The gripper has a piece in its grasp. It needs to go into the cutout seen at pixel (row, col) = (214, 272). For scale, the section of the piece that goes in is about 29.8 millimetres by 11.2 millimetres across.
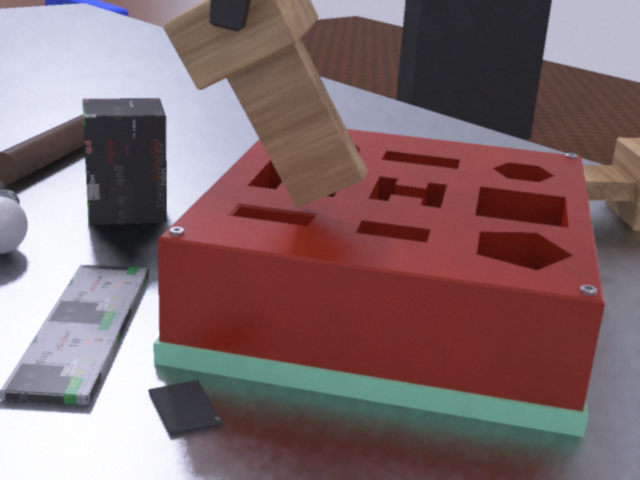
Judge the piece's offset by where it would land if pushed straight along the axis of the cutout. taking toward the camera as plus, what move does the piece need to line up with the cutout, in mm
+4.8 mm
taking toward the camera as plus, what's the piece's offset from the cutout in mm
-4.8 mm
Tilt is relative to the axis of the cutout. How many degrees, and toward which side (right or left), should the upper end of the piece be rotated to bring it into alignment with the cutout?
30° to the right
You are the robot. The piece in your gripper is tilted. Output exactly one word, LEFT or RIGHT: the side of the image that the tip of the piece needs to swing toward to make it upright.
LEFT
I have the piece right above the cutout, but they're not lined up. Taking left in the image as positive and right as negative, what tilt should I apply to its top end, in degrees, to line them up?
-30°
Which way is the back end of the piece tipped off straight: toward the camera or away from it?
The back end is tipped away from the camera.
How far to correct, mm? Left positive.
23.1 mm
